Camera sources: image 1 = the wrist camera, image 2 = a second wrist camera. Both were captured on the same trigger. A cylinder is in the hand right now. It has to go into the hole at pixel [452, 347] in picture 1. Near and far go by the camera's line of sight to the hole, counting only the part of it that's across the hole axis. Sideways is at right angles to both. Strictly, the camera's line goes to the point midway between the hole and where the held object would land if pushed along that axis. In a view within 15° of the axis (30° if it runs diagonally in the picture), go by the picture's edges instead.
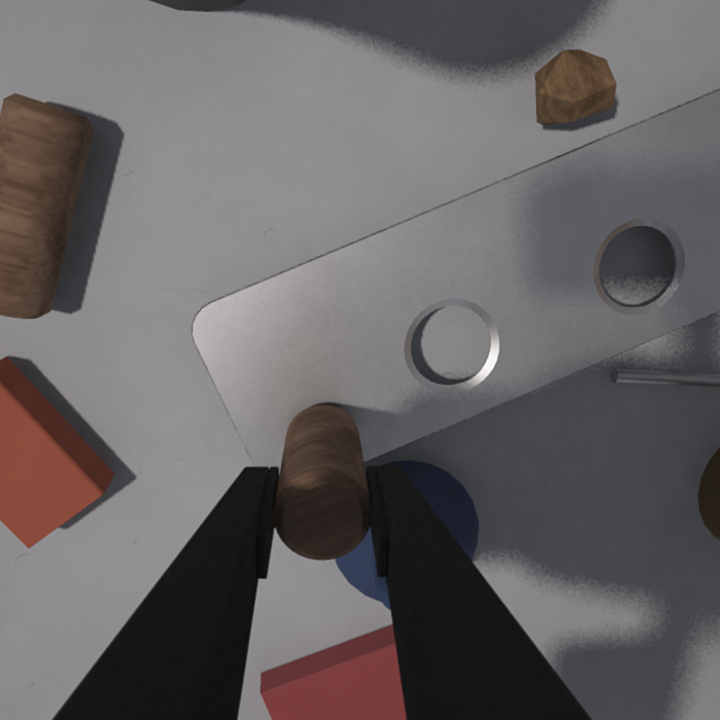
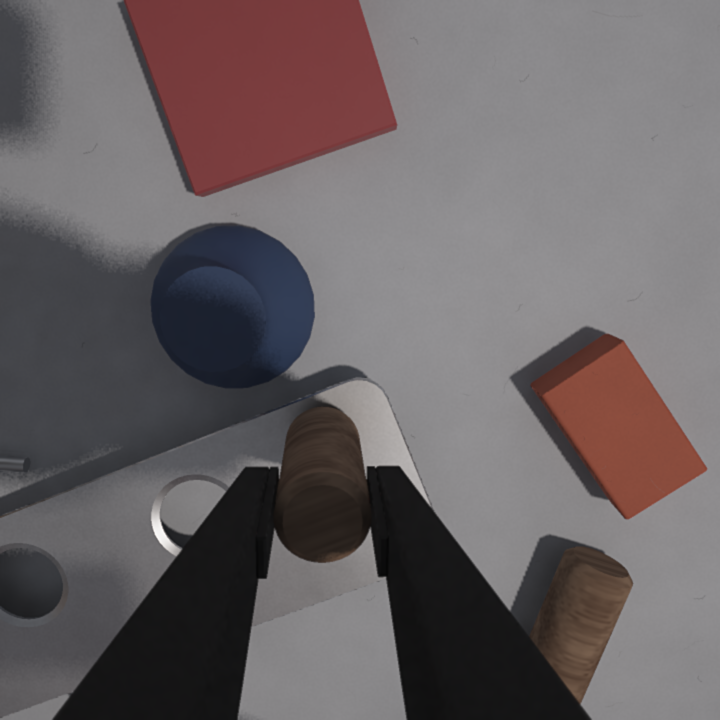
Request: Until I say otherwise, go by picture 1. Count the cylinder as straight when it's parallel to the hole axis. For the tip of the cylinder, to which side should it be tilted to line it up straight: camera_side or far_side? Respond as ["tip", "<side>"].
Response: ["tip", "camera_side"]
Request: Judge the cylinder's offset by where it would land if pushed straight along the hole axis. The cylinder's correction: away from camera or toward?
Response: Toward the camera.
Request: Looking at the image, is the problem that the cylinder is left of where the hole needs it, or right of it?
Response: It's left of it.
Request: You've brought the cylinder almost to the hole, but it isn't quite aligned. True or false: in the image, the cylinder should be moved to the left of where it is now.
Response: False
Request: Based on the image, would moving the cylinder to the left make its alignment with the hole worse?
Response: Yes
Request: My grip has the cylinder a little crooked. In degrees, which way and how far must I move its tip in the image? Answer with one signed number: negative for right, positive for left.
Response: 3°
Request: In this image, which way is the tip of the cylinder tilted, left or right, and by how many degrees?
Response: Right, 3 degrees
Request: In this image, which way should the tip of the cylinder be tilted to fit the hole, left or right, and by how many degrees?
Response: Left, 3 degrees
